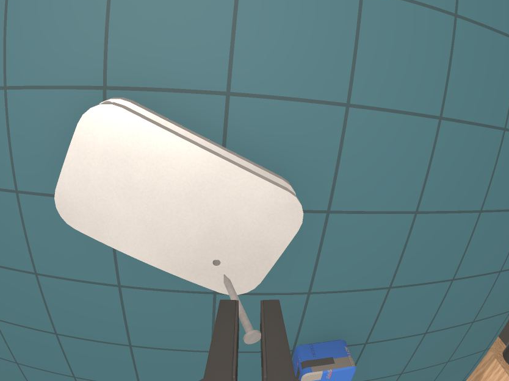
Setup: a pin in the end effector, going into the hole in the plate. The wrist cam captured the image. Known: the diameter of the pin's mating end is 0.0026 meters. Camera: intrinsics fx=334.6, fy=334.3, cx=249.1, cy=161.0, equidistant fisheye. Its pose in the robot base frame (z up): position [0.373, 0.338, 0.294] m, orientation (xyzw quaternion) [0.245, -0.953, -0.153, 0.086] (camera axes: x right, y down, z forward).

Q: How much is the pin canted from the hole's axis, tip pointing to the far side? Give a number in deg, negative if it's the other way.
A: -4
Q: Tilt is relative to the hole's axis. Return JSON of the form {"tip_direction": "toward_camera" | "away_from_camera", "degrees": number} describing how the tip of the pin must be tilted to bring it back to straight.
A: {"tip_direction": "away_from_camera", "degrees": 4}
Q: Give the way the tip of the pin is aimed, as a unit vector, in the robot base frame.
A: [0.26, 0.06, -0.96]
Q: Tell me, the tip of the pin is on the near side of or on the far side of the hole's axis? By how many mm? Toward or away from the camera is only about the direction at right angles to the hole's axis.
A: Far side, 2 mm
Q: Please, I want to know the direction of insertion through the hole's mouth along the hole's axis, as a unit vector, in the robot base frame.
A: [0.00, 0.00, -1.00]
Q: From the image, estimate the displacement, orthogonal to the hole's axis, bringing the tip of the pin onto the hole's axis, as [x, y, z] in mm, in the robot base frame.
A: [3.1, 0.0, 0.0]
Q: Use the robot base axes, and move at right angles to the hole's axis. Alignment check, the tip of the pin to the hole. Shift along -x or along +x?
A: +x
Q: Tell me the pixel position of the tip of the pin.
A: (224, 274)
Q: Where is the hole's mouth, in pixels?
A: (216, 262)
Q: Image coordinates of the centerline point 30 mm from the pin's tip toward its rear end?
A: (252, 336)
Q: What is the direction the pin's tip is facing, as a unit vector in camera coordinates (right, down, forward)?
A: [-0.34, -0.39, 0.86]
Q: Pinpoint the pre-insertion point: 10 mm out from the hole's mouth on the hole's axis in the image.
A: (216, 279)
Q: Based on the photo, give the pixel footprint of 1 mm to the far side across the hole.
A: 2.1
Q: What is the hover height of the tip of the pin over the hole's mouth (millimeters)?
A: 6 mm
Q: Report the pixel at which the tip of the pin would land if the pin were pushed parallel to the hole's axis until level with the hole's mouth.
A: (223, 265)
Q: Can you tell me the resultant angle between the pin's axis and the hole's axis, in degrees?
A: 15°
